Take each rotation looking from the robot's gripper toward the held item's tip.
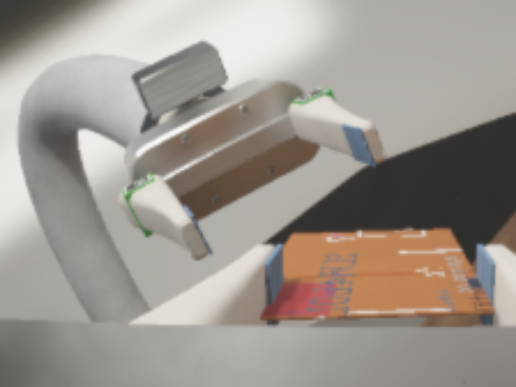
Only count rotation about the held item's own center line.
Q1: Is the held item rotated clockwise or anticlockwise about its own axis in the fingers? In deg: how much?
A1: Anticlockwise, 2°
